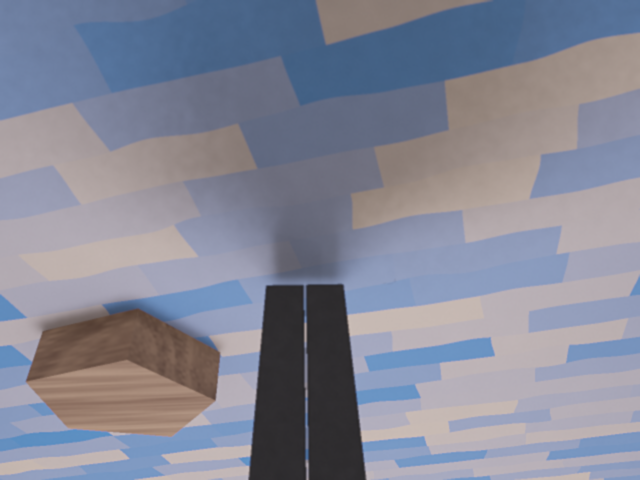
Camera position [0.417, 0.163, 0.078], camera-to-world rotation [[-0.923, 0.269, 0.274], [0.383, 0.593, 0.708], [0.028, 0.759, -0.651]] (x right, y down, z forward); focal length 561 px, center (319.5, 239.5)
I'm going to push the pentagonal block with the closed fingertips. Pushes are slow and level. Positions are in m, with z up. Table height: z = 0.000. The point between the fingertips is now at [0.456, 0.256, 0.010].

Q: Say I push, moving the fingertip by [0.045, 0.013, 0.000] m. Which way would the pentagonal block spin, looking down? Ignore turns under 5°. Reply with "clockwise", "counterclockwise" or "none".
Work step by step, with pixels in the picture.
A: The push goes from [305, 306] to [161, 374].
In the picture, it goes mostly left.
The center of mass is at [128, 379]. Projected to the push's height, it's at [126, 389].
The push's line passes through the center of mass.
Pushing left, through the center of mass, slides it with almost no turn.
Answer: none
